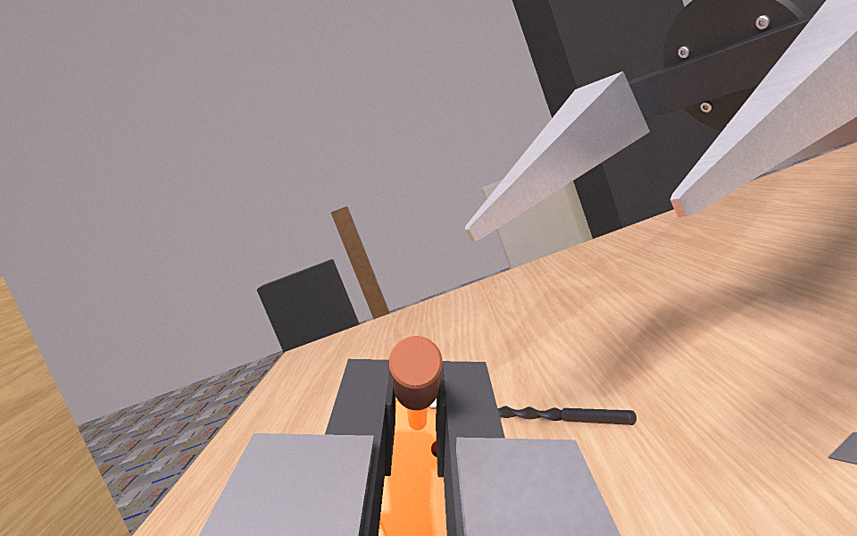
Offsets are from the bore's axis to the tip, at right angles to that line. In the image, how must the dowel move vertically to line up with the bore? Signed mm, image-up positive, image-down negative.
-3.0 mm
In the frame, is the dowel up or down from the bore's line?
It's up from the line in the frame.
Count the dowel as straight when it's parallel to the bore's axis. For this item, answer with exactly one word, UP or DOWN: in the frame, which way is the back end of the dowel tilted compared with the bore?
DOWN
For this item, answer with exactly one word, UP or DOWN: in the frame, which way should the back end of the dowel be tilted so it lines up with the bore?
UP
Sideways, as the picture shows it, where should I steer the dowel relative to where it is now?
Further right
